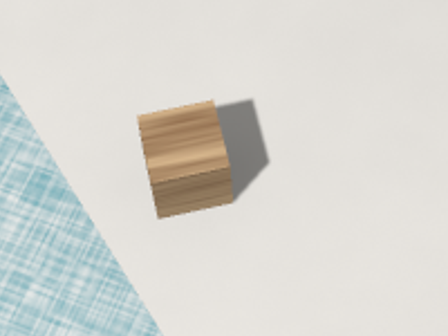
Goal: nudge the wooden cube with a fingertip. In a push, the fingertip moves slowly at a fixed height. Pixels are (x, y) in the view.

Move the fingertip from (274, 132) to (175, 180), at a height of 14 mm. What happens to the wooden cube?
It slides, and turns clockwise by about 35° (seen from above).
